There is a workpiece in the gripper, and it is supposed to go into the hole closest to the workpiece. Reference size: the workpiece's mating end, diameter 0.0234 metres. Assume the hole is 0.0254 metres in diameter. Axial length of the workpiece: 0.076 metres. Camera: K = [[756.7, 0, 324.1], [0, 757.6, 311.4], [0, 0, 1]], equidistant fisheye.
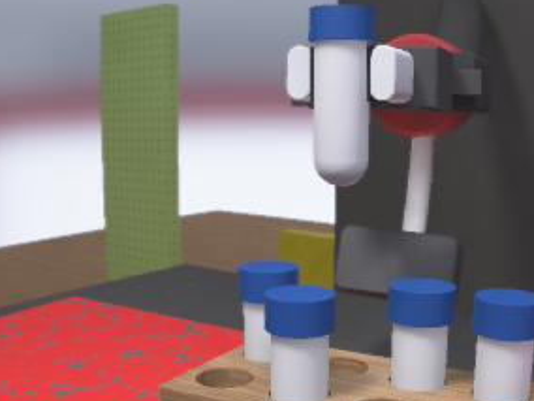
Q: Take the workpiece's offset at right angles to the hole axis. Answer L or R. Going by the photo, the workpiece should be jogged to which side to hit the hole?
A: R

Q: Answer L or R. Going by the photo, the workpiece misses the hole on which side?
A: L

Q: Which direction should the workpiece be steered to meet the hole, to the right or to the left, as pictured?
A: It should be steered to the right.
